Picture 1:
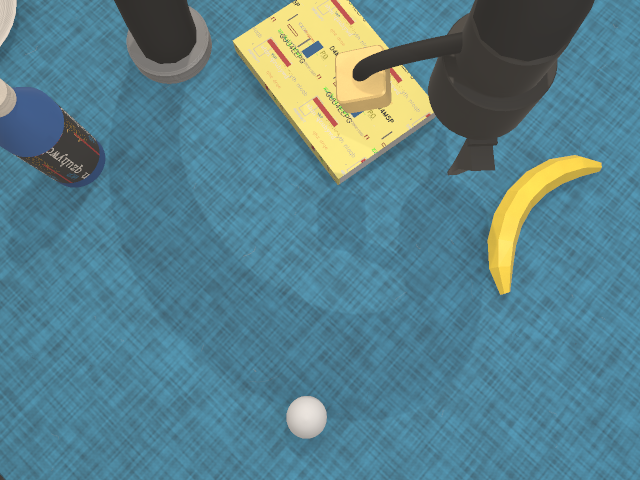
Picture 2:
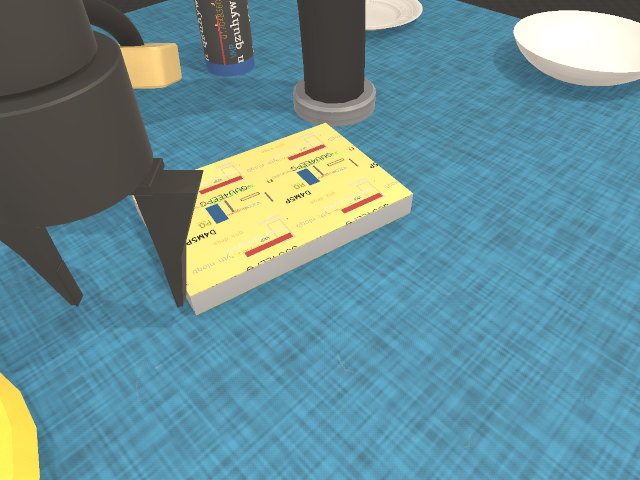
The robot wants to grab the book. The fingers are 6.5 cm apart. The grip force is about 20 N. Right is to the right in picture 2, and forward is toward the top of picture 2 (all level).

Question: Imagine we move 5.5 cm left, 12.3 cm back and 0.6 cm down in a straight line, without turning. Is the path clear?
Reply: No
